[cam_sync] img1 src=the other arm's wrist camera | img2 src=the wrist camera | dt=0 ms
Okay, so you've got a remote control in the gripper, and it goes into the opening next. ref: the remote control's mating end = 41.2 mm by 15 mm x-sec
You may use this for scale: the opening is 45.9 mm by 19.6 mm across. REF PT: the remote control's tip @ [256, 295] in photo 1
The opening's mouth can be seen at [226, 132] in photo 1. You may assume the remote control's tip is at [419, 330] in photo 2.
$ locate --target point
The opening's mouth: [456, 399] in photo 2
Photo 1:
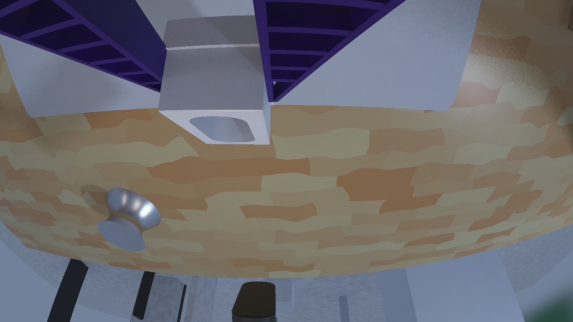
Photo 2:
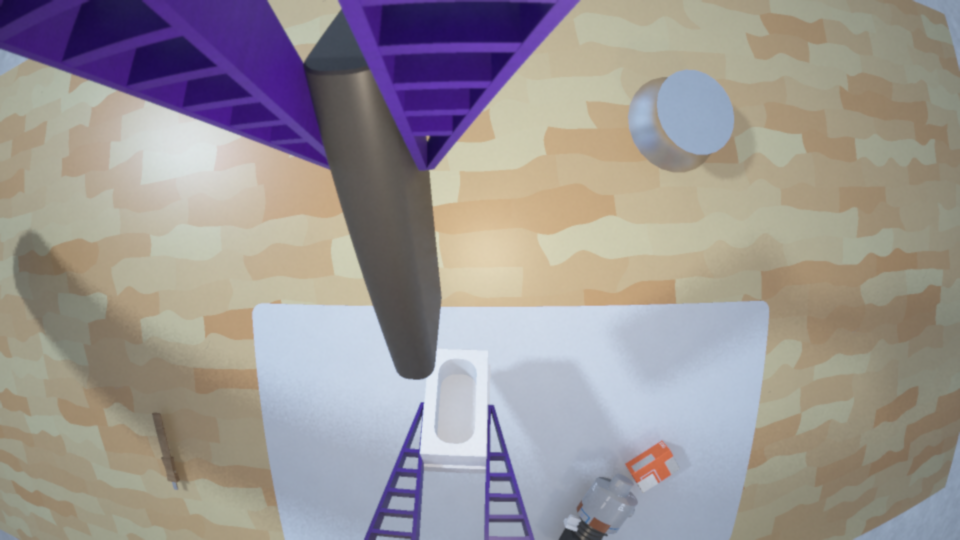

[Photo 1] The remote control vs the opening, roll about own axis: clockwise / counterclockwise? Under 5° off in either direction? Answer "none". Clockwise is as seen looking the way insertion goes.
none

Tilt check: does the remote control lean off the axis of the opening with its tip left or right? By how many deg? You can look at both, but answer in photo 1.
0°

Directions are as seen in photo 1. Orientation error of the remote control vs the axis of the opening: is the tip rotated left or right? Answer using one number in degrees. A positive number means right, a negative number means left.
0

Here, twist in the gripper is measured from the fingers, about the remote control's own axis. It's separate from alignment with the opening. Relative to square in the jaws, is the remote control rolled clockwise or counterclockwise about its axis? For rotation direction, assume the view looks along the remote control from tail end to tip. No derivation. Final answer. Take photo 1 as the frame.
Clockwise

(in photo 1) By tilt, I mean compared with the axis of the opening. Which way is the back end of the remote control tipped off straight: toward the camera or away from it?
The back end is tipped toward the camera.

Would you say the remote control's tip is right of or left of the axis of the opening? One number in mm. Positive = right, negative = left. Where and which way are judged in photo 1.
12.1

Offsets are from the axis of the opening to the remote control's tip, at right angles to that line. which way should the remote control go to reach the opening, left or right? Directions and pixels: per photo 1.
left
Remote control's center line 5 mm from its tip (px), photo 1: [256, 307]
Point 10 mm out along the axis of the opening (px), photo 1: [225, 158]
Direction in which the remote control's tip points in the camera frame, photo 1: [0.01, -0.99, 0.17]
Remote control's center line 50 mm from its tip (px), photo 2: [402, 247]
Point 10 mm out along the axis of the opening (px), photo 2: [455, 391]
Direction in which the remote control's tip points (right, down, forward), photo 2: [-0.02, 0.61, 0.79]
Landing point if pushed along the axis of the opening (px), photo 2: [432, 394]
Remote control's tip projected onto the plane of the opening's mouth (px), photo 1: [257, 133]
